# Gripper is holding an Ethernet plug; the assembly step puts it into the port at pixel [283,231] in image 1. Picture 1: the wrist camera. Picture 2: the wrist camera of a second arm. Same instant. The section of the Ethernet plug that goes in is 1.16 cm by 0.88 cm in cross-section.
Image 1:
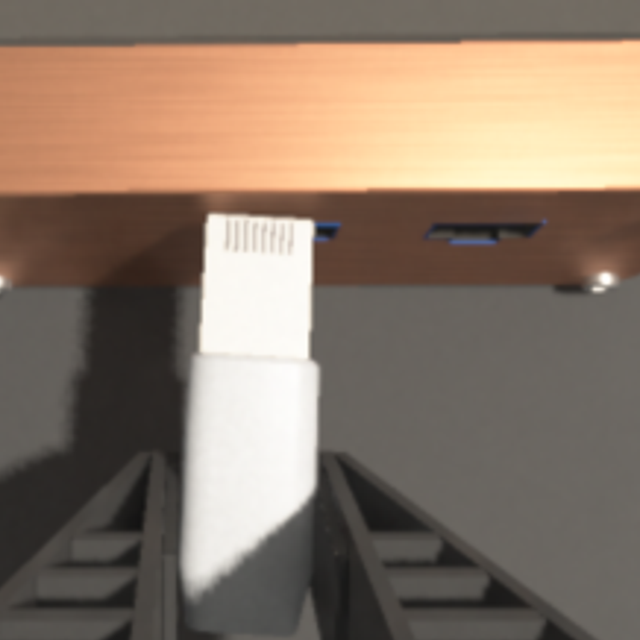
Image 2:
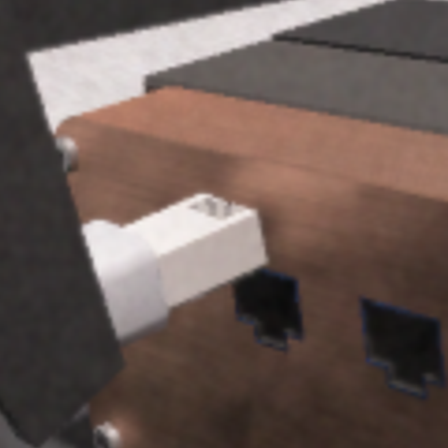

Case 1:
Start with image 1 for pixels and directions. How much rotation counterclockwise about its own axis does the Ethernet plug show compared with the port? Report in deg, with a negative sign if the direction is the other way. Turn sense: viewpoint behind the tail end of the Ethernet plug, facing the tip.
-1
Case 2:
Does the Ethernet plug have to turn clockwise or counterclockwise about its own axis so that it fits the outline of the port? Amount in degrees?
1 deg counterclockwise
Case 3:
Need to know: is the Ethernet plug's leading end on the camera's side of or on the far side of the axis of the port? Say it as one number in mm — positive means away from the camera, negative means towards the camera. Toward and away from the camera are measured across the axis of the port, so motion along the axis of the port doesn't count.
-9.2
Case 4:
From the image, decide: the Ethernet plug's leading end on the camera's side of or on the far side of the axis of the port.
Camera's side
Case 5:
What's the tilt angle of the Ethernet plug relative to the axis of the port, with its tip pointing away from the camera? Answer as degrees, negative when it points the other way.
-6
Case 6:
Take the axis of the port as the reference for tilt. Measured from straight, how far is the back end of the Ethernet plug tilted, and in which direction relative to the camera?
6°, away from the camera
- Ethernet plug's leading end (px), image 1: [258, 220]
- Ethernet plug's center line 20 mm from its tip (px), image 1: [250, 405]
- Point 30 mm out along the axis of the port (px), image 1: [291, 499]
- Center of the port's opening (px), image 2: [266, 299]
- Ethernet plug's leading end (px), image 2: [235, 226]
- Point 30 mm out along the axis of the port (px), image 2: [62, 376]
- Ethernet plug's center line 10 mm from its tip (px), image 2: [168, 256]
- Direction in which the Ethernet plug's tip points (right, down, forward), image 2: [0.84, -0.36, 0.40]
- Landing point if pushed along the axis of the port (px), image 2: [241, 224]
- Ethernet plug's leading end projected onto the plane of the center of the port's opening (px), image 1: [258, 213]
